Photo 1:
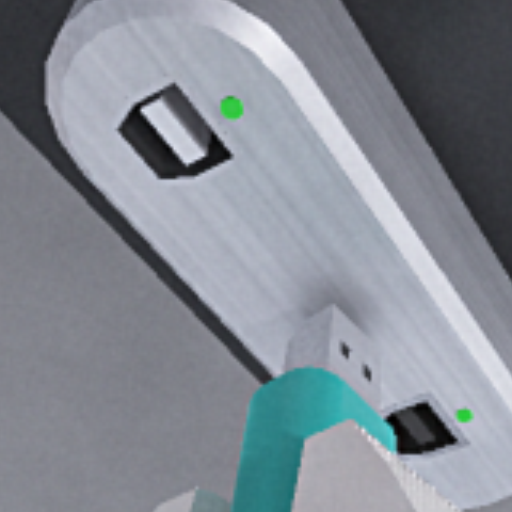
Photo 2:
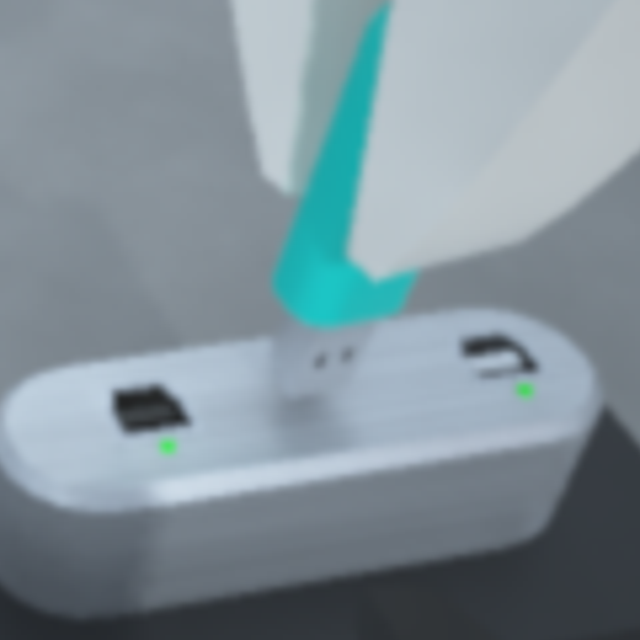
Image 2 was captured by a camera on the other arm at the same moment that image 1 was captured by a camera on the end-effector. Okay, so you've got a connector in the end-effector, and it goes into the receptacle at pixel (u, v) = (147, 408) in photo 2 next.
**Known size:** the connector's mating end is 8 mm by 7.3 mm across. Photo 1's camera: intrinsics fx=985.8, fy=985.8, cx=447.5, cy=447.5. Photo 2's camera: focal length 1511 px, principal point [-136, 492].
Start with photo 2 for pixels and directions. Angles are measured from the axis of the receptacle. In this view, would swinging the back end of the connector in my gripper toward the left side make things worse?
No

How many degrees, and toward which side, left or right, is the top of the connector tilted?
5 degrees, right

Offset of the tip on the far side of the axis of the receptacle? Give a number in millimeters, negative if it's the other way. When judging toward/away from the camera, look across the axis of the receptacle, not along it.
9.2

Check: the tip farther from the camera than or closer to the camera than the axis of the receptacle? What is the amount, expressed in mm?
9.2 mm farther
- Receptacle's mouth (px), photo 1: [414, 431]
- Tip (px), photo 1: [331, 343]
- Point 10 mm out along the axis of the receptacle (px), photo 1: [412, 497]
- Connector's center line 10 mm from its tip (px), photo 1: [325, 407]
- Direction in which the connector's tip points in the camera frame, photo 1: [-0.03, -0.70, 0.71]
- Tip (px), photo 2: [302, 372]
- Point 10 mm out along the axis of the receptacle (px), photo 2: [159, 342]
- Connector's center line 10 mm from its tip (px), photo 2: [329, 308]
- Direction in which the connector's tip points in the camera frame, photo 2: [-0.09, 0.66, 0.74]
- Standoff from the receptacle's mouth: 2.4 mm
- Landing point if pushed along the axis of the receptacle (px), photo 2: [298, 388]
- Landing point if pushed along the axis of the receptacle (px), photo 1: [332, 327]

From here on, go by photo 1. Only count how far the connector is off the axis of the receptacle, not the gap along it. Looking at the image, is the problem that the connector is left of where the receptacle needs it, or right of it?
It's left of it.

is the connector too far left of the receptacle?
yes
